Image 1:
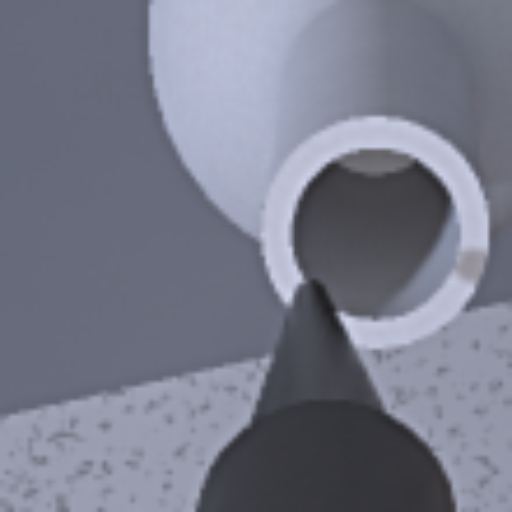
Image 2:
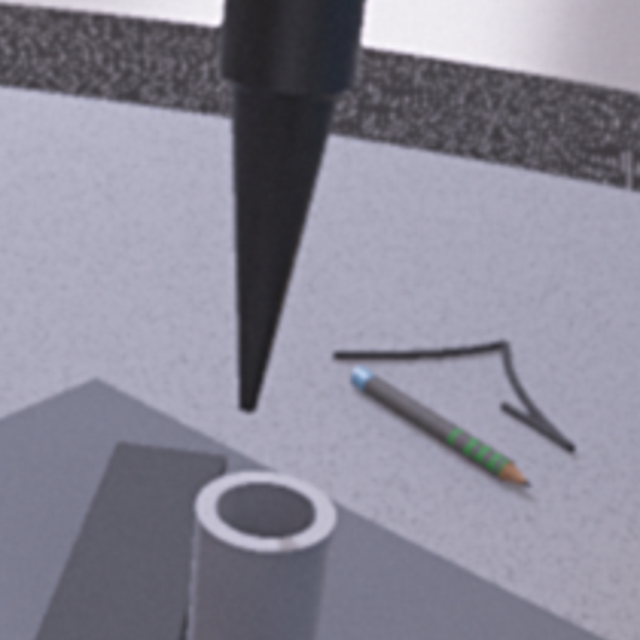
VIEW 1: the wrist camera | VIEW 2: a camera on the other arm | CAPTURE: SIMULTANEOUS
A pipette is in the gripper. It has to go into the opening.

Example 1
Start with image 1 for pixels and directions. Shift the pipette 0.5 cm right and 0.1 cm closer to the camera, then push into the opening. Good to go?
No. Tilt the pipette's rear end 2° left, pivoting on its tip. Then make that move, and push it straight in.
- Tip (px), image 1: (310, 295)
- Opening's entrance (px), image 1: (375, 235)
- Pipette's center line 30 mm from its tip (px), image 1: (321, 453)
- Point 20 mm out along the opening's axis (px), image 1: (376, 323)
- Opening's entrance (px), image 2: (266, 509)
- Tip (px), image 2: (247, 408)
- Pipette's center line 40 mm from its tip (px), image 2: (285, 85)
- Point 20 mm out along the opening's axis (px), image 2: (281, 365)
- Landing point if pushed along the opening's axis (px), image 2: (239, 492)
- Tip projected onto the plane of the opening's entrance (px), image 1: (313, 244)
